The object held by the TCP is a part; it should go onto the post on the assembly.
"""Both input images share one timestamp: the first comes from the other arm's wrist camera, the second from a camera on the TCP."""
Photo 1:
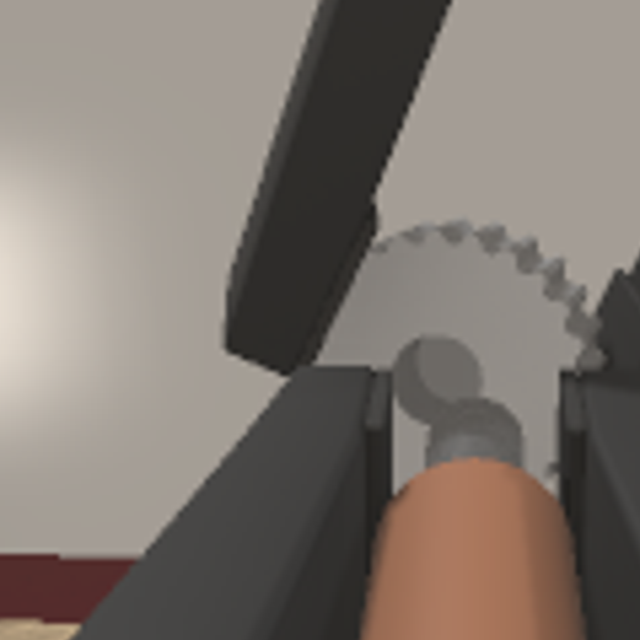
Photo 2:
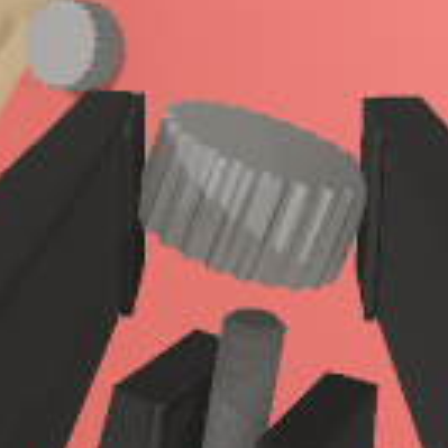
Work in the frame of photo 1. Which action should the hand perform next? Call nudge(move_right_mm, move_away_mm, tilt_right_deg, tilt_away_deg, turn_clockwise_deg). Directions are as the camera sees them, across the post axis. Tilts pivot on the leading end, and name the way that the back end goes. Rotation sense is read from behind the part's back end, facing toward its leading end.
nudge(3.6, 2.0, -11, -5, 0)

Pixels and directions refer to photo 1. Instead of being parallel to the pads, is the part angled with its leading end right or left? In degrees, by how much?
left, 19°

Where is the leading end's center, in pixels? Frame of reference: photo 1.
[436, 380]

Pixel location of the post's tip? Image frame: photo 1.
[475, 439]

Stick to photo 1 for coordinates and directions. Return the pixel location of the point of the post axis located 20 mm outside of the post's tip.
[475, 377]

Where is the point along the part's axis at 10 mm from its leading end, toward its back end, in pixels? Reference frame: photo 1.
[457, 362]

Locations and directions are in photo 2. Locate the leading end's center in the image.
[235, 237]

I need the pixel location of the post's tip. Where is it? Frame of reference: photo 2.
[255, 318]

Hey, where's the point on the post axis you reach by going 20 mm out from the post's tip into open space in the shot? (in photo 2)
[278, 176]

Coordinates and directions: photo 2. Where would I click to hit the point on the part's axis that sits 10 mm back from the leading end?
[262, 167]

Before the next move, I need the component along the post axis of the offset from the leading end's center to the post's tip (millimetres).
11 mm

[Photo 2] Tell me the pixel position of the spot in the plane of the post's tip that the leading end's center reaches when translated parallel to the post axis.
[223, 315]

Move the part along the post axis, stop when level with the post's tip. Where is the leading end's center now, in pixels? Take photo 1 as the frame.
[433, 416]
